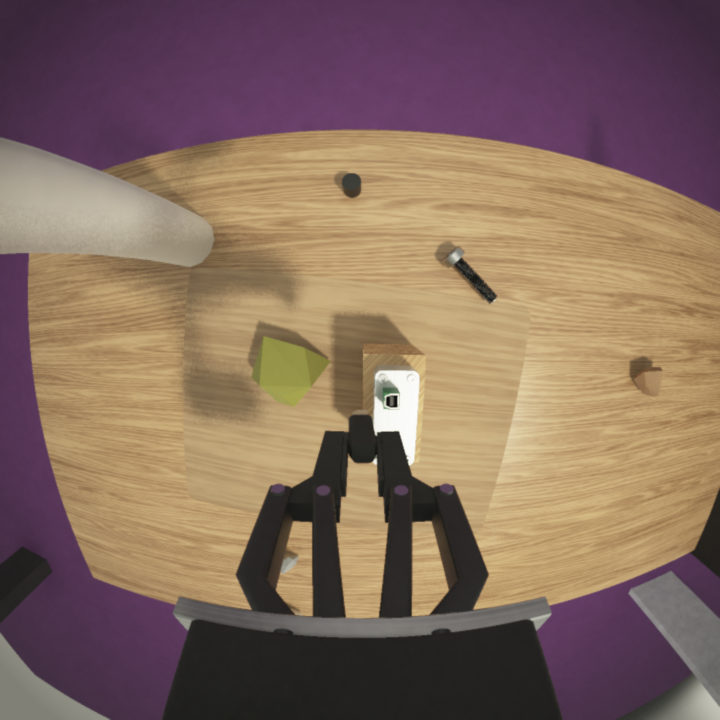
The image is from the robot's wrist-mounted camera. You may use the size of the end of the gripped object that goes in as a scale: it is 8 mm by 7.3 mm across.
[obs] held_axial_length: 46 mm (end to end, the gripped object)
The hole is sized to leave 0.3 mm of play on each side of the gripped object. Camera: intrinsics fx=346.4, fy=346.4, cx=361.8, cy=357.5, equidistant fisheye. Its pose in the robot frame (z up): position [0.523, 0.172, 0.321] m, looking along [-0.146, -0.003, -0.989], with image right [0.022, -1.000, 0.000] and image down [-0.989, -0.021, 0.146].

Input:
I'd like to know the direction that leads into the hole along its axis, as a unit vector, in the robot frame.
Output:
[0.00, 0.00, -1.00]
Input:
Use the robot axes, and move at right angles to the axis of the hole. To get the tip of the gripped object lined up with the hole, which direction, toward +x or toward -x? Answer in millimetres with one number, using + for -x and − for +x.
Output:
2.9
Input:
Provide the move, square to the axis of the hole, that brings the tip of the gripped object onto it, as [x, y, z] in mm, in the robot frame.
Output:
[-2.9, -20.1, 0.0]
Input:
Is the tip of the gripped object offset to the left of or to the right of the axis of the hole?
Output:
left
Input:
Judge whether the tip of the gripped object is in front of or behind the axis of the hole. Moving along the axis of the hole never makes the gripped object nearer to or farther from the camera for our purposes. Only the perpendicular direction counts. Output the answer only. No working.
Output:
in front
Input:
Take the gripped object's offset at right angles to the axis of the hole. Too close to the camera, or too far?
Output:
Too close.
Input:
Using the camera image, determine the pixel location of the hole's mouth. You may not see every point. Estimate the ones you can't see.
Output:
(391, 401)
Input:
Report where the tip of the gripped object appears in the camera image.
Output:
(359, 417)
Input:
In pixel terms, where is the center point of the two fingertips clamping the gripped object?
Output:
(362, 440)
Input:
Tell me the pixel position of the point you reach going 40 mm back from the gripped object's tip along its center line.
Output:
(362, 447)
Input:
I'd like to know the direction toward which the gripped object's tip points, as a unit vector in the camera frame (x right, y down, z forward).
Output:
[-0.04, -0.14, 0.99]
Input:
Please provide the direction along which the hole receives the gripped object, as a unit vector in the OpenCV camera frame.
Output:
[0.00, -0.15, 0.99]
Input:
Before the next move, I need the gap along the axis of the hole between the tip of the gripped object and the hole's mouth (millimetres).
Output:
41.9 mm
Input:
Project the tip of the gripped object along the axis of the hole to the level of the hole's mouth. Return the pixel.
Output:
(360, 396)
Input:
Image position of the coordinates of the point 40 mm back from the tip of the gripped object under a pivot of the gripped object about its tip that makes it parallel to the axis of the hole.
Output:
(358, 447)
